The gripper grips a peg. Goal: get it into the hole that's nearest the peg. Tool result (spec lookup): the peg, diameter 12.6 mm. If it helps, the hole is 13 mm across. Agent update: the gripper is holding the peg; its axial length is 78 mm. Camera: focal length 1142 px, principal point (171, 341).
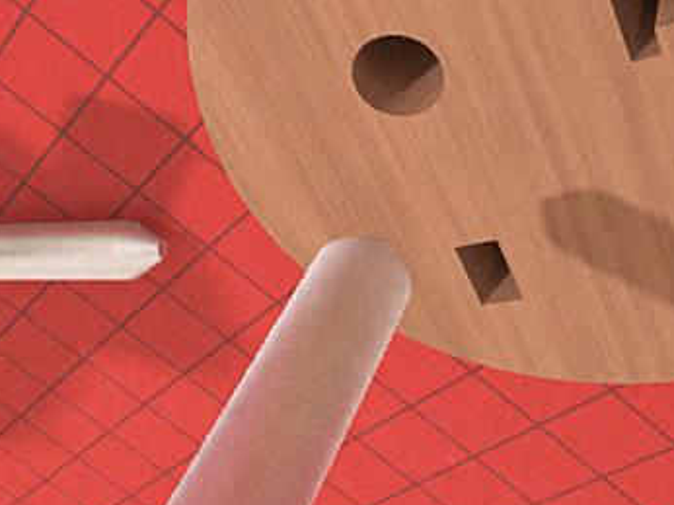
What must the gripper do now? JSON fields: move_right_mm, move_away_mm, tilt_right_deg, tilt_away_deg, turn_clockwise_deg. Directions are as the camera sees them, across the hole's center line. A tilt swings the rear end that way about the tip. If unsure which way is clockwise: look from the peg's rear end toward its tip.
{"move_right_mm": -6.3, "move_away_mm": -6.5, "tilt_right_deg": 5, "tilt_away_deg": 5, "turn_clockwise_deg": 0}

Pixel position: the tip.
(378, 247)

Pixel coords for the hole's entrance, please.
(397, 76)

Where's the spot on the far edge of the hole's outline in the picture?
(383, 112)

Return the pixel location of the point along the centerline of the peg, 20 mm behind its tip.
(328, 341)

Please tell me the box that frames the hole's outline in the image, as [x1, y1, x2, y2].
[351, 34, 444, 116]

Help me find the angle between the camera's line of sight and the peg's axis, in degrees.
37

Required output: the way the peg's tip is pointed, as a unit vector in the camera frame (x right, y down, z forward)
[0.42, -0.60, 0.69]

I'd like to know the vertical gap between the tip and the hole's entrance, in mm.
26.8

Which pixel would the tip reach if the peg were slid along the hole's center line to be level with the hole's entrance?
(424, 128)

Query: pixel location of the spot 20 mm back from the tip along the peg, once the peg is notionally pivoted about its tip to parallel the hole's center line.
(336, 357)
